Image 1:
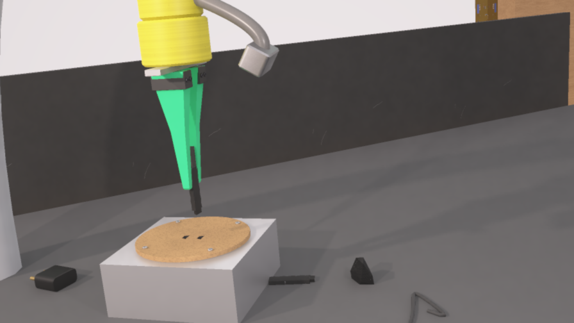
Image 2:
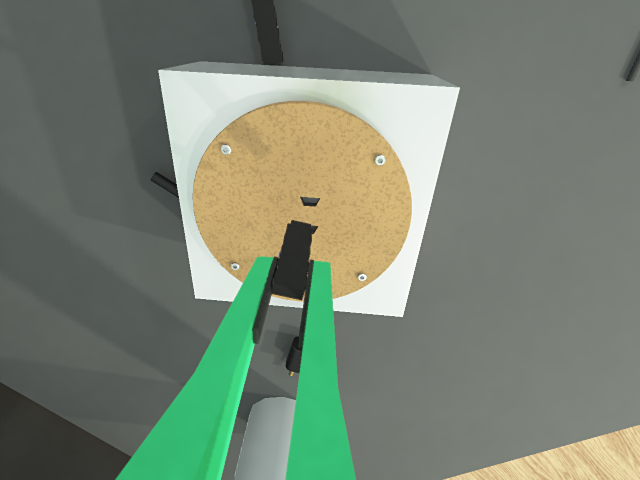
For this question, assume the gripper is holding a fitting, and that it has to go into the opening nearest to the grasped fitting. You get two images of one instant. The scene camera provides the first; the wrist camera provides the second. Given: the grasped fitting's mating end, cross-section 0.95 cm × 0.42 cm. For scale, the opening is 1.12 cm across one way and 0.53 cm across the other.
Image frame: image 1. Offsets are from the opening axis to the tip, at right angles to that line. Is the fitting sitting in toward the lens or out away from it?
out

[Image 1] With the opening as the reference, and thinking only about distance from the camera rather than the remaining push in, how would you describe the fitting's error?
Further from the camera than the target

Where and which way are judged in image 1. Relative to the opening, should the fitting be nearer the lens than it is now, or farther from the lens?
Nearer

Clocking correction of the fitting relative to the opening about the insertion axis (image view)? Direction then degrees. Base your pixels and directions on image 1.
CCW 10 deg

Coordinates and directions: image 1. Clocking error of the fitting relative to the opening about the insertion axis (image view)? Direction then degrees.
CW 10 deg
